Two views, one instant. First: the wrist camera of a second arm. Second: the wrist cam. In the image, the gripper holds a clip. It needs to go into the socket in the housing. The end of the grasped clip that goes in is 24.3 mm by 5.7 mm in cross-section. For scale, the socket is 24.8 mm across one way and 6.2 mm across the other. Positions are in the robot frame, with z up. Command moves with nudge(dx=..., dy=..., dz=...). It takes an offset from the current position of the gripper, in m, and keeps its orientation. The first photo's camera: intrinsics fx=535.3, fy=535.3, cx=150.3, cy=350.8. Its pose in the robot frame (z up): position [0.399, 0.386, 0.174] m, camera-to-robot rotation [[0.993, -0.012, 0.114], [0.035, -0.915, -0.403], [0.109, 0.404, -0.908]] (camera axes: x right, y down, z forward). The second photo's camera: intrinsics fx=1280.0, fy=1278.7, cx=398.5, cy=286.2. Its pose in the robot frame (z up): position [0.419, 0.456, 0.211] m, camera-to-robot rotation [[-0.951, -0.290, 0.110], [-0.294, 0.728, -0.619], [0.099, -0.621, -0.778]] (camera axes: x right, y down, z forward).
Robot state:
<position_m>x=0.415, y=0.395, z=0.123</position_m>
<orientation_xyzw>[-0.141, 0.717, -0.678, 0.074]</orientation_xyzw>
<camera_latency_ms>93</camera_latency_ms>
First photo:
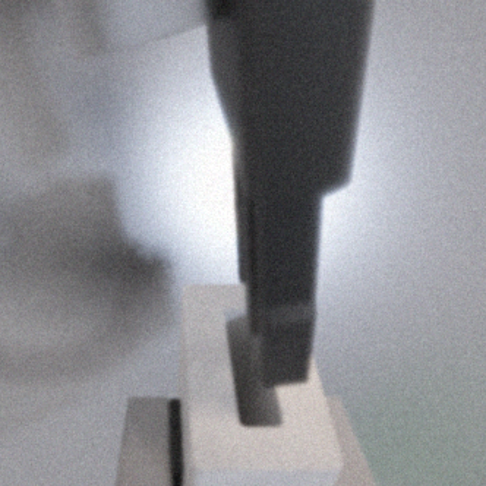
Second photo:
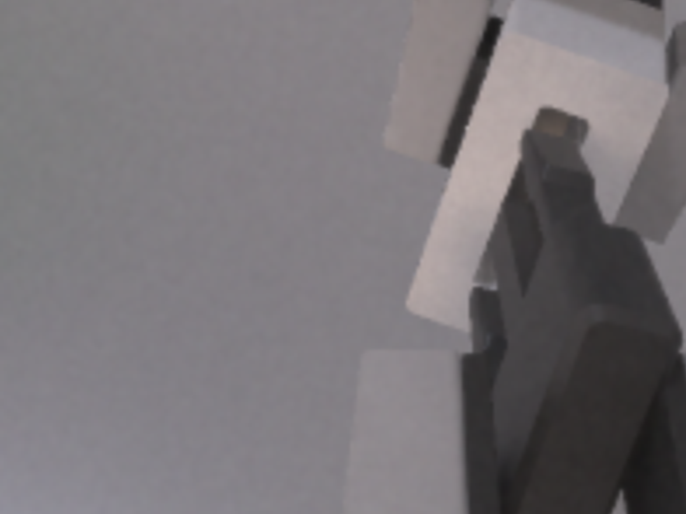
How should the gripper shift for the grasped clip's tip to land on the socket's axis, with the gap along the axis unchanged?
nudge(dx=-0.001, dy=0.001, dz=-0.002)
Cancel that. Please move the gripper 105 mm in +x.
nudge(dx=0.105, dy=0.000, dz=0.000)
